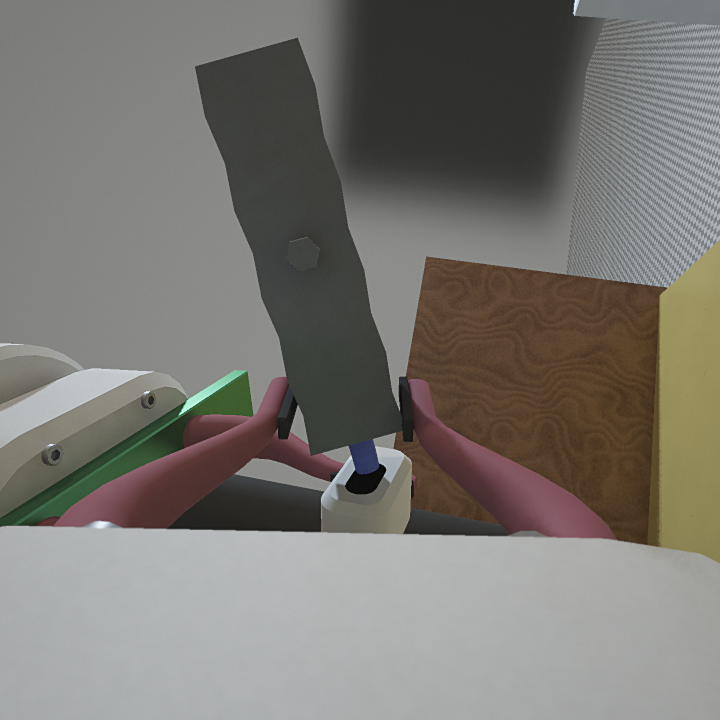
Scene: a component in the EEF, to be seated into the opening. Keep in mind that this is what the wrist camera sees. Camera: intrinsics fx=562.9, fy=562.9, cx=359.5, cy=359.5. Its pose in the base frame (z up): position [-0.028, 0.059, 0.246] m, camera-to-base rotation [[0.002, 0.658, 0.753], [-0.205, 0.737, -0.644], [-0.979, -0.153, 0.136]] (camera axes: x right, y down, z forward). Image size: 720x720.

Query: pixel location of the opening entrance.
(366, 477)

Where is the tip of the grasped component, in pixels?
(366, 462)

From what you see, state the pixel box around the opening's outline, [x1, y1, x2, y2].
[345, 462, 386, 494]

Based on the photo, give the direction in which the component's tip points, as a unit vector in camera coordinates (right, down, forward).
[0.26, 0.94, 0.23]

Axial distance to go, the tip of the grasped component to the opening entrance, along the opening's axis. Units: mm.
3.5 mm

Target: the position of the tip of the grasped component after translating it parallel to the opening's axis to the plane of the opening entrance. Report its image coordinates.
(366, 476)

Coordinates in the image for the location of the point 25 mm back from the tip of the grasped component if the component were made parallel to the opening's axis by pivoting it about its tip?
(367, 352)

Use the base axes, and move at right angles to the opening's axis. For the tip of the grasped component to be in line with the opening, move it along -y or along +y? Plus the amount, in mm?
+y, 0.4 mm

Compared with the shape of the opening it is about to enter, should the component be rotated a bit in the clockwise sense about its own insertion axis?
Yes

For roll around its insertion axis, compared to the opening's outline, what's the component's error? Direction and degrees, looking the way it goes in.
Counterclockwise 23°

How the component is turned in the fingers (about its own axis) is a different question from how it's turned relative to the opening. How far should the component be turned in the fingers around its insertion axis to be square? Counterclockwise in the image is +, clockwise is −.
-4°

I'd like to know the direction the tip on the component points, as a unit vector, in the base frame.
[0.79, 0.49, -0.37]

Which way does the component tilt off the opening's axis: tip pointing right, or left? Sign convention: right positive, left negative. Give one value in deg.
15

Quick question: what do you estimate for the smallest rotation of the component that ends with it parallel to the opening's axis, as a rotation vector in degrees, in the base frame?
[8, -14, -2]

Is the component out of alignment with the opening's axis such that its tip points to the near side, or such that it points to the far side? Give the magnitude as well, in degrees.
Near side, 5°

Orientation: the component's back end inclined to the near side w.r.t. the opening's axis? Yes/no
No

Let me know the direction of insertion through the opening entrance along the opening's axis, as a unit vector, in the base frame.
[0.87, 0.49, -0.10]
